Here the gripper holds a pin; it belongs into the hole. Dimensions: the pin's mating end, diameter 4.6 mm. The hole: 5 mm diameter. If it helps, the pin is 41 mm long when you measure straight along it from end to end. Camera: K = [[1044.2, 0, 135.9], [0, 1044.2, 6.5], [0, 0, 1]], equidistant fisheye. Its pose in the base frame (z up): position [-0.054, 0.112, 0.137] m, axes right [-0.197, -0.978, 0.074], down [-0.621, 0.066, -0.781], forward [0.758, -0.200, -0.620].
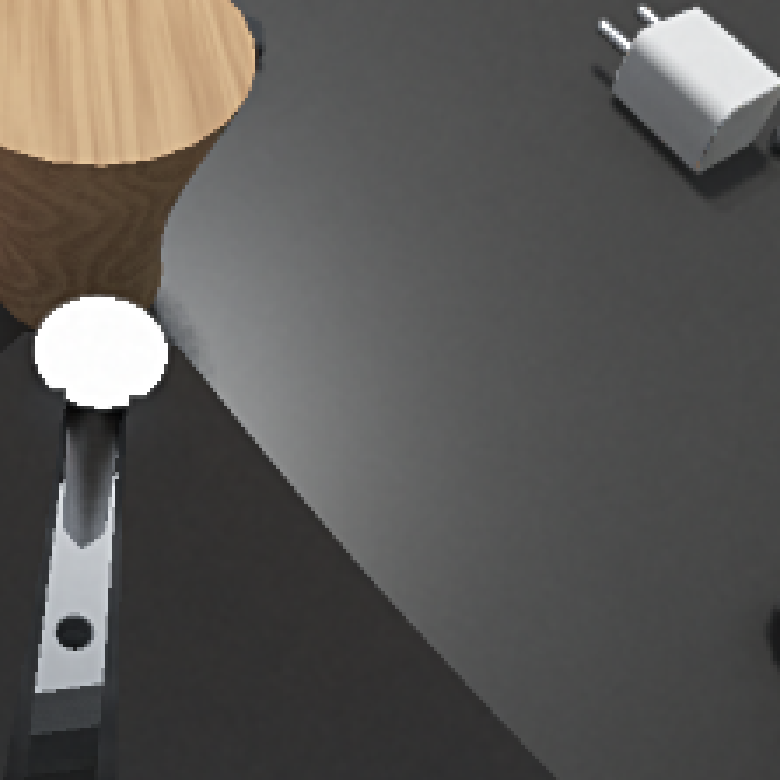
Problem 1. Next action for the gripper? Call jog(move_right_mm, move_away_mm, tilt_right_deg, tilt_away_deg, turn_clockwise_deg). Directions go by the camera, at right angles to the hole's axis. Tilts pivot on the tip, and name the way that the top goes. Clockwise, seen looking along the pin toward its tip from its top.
jog(0.0, 0.0, 0, 0, 0)

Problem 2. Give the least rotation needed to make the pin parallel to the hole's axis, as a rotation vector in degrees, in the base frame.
[0, 0, 0]

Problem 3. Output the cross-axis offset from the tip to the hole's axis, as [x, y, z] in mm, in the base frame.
[0.0, 0.0, 0.0]

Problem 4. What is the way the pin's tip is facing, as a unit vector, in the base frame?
[0.00, 0.00, -1.00]
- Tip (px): (82, 545)
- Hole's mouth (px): (74, 632)
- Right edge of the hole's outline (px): (93, 634)
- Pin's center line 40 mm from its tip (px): (100, 355)
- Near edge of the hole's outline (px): (73, 649)
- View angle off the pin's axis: 22°
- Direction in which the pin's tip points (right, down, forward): [-0.08, 0.78, 0.62]
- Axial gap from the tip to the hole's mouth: 33 mm
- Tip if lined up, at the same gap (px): (82, 545)
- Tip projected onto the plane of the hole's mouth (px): (74, 632)
